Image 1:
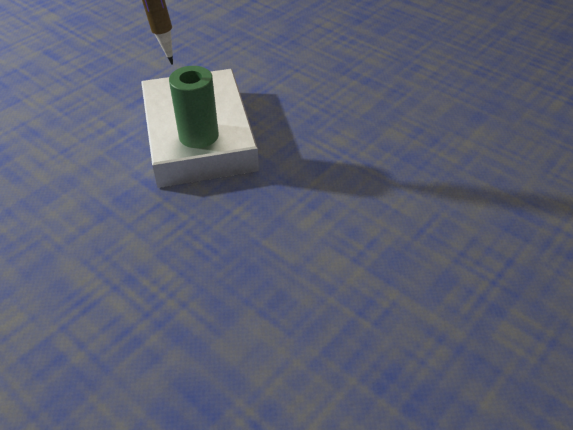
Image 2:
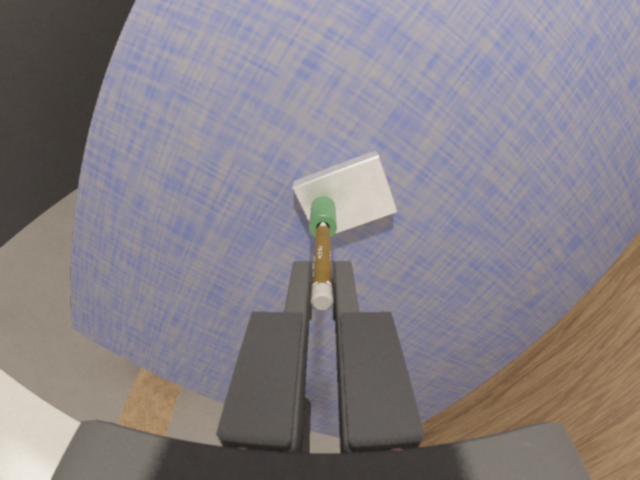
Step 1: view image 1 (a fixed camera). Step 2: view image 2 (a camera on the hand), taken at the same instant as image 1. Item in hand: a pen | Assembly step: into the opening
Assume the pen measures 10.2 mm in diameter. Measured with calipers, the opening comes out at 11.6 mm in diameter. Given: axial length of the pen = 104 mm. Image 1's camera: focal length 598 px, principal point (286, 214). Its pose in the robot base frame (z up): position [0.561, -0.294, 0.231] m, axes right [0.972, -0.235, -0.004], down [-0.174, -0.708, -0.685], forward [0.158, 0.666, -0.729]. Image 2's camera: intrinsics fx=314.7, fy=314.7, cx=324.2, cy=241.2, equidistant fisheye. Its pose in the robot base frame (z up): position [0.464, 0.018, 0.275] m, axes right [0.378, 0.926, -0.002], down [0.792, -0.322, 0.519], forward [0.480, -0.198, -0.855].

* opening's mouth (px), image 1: (190, 77)
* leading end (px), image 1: (172, 64)
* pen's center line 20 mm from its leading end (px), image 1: (161, 27)
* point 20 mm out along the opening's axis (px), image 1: (185, 42)
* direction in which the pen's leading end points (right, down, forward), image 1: [0.12, 0.69, 0.71]
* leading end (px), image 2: (323, 222)
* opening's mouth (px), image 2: (322, 227)
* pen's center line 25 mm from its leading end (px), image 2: (322, 235)
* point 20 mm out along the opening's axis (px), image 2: (322, 241)
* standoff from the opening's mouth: 7 mm
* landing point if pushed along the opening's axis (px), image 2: (323, 218)
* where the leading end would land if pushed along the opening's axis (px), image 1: (174, 75)
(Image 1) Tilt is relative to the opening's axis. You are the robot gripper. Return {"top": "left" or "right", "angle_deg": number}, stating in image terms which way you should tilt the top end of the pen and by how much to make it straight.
{"top": "right", "angle_deg": 6}
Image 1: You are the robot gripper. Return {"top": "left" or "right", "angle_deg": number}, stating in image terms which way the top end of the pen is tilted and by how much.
{"top": "left", "angle_deg": 6}
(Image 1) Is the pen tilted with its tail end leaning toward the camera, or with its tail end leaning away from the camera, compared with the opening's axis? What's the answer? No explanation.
away
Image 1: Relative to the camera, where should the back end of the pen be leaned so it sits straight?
Toward the camera
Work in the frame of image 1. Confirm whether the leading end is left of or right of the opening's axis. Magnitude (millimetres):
8 mm left
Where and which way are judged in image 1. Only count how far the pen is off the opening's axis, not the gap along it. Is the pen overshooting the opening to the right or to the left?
left
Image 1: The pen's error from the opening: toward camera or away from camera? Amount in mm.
Away from camera, 3 mm.
